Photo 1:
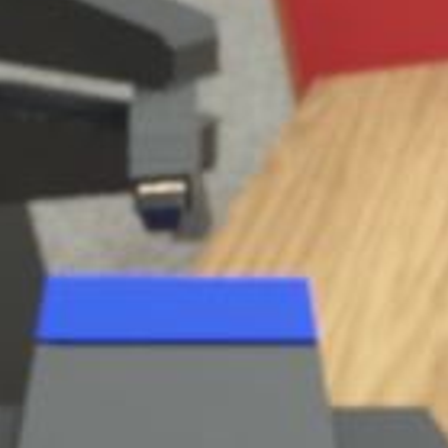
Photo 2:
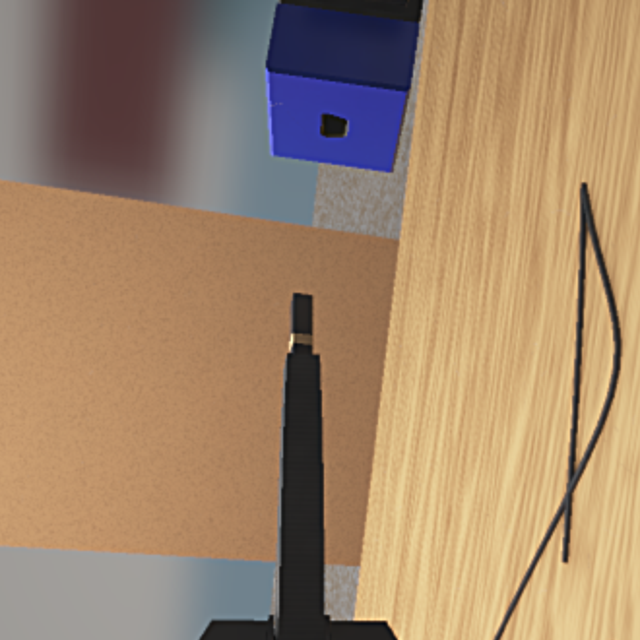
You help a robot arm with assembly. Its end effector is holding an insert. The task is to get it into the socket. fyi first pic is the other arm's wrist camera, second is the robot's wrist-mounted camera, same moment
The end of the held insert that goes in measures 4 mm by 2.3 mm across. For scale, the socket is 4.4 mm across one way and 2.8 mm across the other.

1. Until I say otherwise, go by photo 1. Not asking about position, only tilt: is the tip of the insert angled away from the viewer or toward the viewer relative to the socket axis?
toward
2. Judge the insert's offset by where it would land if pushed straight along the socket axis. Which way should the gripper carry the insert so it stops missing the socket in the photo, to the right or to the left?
It should carry it to the right.
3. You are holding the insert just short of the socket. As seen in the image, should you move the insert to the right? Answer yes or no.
Yes
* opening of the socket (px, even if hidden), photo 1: x=178, y=372
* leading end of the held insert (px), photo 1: x=161, y=220
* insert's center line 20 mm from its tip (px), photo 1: x=164, y=152
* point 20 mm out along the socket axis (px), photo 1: x=179, y=236
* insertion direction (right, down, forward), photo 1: [-0.01, 0.40, -0.92]
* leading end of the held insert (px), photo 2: x=302, y=299
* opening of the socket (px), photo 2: x=334, y=126
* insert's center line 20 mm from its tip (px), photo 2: x=300, y=478
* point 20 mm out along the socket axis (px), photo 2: x=308, y=287
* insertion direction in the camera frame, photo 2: [0.15, -0.97, 0.18]
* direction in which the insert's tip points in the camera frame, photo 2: [0.01, -0.98, 0.18]
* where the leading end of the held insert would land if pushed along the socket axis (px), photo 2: x=331, y=118
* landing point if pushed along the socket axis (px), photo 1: x=156, y=367
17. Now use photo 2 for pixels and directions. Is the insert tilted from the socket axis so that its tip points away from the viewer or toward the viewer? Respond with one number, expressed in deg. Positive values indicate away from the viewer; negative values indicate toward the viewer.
1
